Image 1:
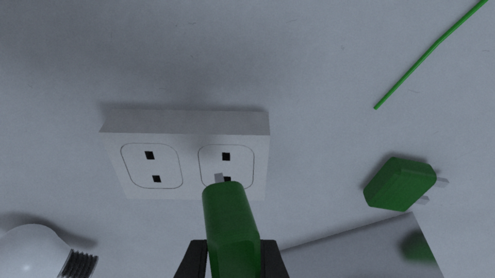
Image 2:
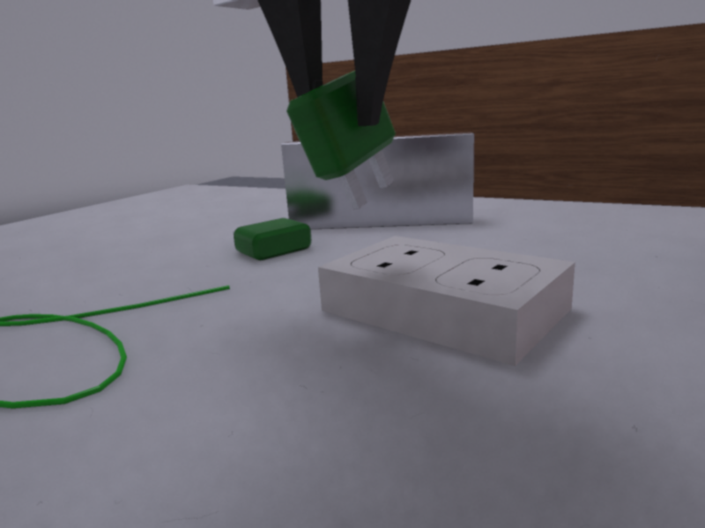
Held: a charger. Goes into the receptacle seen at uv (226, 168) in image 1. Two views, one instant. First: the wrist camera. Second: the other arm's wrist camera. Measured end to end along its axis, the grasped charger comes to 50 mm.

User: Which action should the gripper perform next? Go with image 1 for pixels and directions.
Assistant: Tilt the charger's tail end 11° left and 16° farther from the camera, pivoting on its tip. Shift the charger 2.2 mm right and 17.0 mm farther from the camera. Then slide it straight in.
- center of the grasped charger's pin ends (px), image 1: (220, 195)
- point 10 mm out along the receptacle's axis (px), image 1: (225, 181)
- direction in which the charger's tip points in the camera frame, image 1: [-0.22, -0.44, 0.87]
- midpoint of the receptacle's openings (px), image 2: (398, 258)
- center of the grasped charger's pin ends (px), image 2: (374, 195)
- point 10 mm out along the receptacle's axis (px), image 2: (397, 238)
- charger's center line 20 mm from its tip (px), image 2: (356, 152)
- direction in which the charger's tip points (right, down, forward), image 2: [0.38, 0.86, 0.35]
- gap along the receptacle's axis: 33.6 mm
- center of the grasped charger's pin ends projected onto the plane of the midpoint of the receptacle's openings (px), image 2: (377, 268)
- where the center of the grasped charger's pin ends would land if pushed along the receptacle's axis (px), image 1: (224, 149)
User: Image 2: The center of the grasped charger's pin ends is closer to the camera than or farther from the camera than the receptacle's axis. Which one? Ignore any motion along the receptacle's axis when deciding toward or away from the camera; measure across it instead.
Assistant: closer
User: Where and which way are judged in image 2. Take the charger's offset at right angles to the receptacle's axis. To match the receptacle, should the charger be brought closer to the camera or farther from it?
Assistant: Farther
